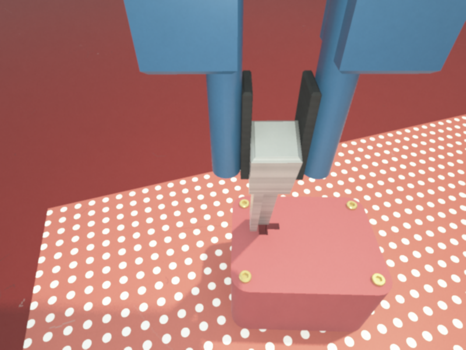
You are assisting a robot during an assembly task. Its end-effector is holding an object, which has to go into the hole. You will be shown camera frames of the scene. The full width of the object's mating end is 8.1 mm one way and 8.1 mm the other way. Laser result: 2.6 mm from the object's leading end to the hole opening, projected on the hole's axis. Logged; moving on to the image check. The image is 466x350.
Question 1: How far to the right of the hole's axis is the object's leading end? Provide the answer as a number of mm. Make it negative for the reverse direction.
-4
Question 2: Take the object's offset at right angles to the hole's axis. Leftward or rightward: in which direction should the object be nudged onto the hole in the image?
Rightward
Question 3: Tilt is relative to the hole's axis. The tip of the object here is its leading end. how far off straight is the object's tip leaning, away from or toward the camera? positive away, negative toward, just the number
+20°
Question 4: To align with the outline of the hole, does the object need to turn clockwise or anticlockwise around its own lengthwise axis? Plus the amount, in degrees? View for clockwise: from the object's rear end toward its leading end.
0°
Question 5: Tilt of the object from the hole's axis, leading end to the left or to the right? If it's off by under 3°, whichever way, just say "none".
none
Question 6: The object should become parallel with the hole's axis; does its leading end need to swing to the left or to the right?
Right
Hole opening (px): [268, 226]
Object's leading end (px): [259, 222]
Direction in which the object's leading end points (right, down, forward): [0.04, 0.45, 0.89]
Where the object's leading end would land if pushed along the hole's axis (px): [258, 225]
